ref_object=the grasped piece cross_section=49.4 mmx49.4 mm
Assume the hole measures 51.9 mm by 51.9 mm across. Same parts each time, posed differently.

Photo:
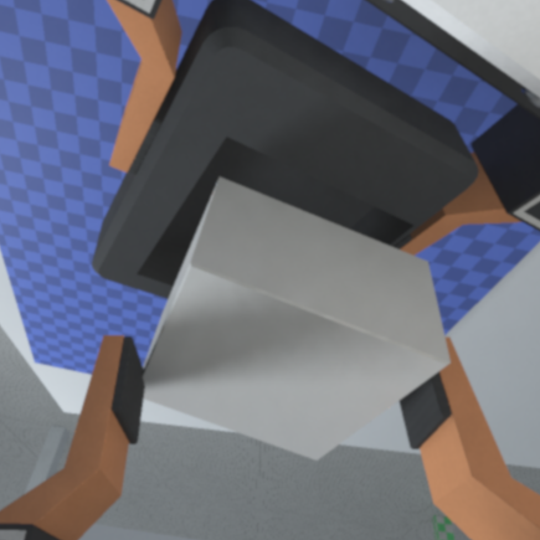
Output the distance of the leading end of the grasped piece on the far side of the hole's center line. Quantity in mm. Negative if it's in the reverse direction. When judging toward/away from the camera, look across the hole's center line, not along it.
3.9
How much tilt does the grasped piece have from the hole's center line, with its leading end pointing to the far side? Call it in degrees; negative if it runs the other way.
8.6
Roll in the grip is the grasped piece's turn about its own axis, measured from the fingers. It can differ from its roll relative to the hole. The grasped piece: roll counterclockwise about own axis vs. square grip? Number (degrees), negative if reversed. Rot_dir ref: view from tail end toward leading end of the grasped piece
-20.9
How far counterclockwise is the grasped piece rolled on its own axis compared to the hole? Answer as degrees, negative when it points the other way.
9.8
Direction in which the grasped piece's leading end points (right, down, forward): [0.19, -0.67, 0.72]
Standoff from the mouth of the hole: 9.4 mm

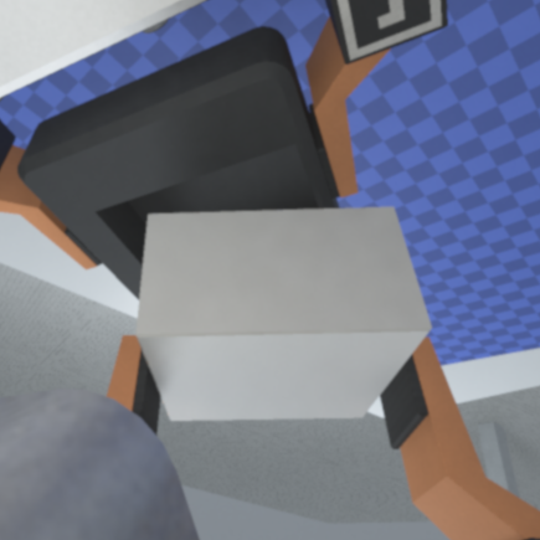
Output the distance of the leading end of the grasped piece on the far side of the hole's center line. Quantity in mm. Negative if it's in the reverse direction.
-3.8
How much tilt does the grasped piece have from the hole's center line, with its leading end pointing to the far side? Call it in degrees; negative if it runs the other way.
-4.6
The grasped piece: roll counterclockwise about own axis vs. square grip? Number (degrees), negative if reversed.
-0.1
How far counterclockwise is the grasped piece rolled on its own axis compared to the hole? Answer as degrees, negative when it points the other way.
-21.9
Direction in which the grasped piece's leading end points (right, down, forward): [0.00, -0.82, 0.58]
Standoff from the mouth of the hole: 12.5 mm

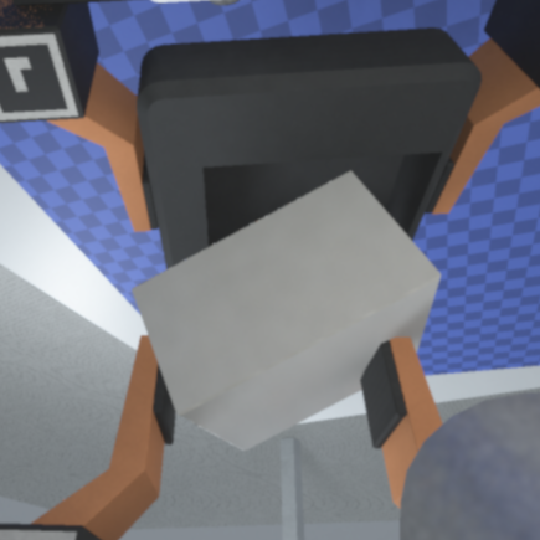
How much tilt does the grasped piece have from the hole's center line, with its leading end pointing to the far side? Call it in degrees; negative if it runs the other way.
-8.6
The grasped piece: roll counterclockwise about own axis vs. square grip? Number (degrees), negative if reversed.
15.1
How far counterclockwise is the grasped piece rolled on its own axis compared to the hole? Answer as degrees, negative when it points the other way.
16.3
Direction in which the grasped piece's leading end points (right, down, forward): [-0.38, -0.74, 0.55]
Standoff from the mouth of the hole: 11.8 mm
